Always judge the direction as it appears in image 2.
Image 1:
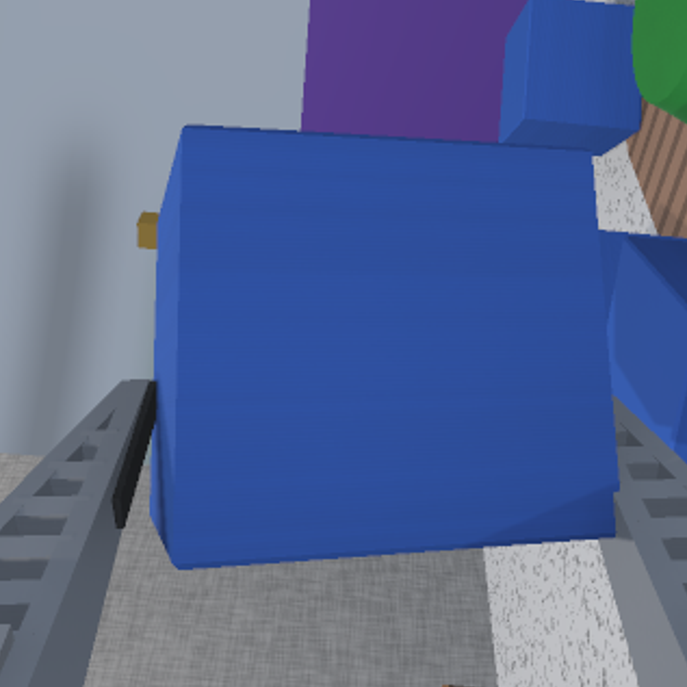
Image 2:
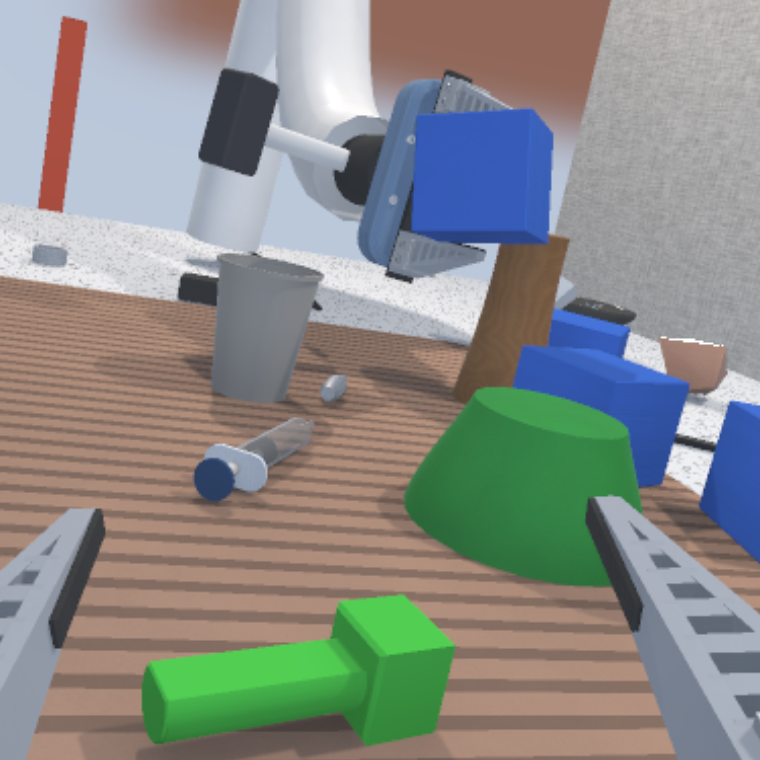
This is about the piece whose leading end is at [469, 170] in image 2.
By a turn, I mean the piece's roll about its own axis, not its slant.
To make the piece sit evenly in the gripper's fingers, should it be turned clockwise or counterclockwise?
clockwise
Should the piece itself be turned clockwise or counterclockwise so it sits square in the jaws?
clockwise
